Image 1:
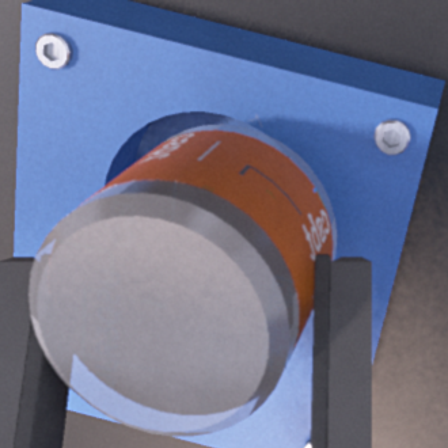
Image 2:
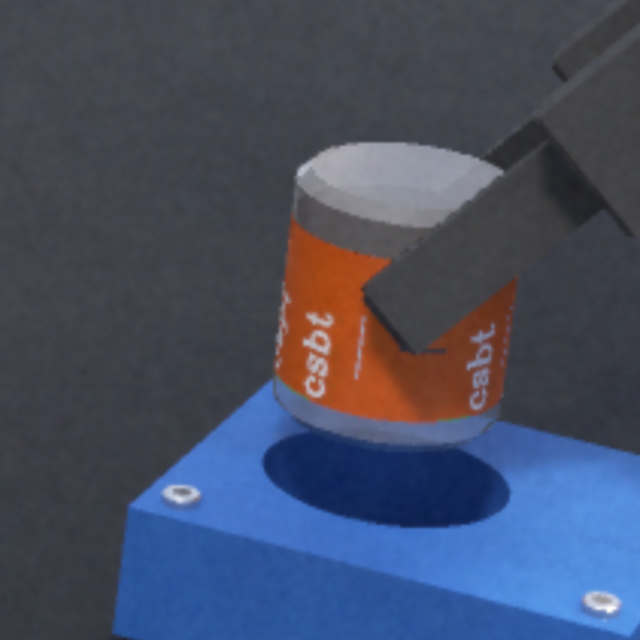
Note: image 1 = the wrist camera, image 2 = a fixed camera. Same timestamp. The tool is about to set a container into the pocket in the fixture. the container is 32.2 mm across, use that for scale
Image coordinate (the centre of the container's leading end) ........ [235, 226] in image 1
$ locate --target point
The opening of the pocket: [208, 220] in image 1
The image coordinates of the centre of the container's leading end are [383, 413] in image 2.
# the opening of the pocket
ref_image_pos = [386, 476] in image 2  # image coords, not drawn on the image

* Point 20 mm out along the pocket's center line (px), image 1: [168, 270]
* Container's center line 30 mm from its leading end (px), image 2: [408, 213]
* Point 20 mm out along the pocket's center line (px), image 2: [405, 343]
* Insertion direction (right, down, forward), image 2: [-0.13, 0.94, 0.33]
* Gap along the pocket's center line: 6.9 mm
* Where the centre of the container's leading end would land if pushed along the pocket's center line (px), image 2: [377, 458]
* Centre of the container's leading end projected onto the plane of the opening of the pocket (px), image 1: [246, 210]
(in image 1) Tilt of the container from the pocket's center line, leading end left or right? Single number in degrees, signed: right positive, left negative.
0.8
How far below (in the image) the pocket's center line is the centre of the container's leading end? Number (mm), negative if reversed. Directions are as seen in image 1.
-1.9
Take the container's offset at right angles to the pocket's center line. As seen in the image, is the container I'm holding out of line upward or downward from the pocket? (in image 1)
upward
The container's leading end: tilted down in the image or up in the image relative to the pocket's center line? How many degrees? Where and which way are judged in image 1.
Down, 1.0°
